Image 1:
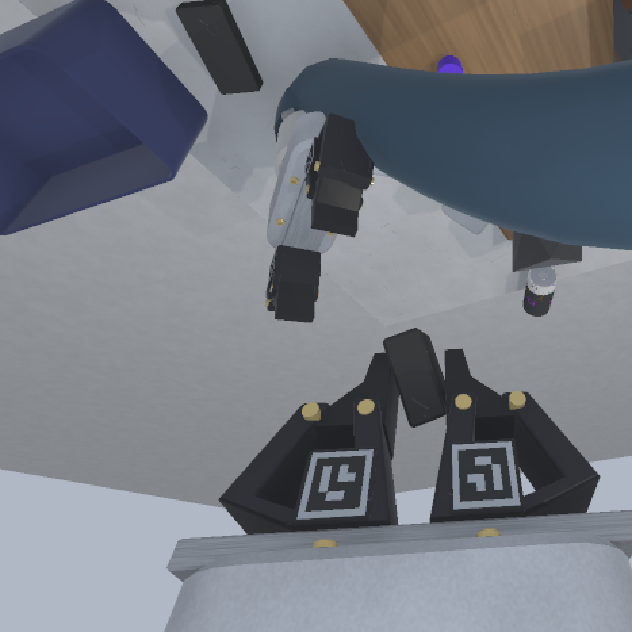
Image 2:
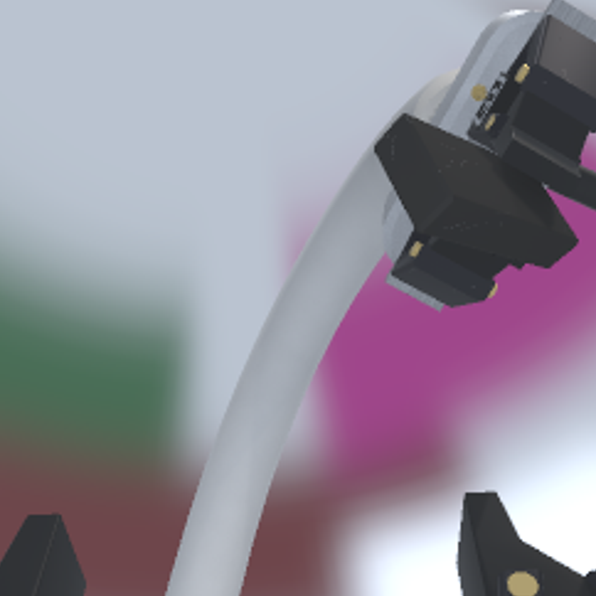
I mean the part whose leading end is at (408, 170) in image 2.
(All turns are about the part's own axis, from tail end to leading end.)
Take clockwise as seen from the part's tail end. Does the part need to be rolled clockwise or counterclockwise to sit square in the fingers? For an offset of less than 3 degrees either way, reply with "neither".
clockwise
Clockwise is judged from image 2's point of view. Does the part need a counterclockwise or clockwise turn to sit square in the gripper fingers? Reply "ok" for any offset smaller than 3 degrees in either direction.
counterclockwise
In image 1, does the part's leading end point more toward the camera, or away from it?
away
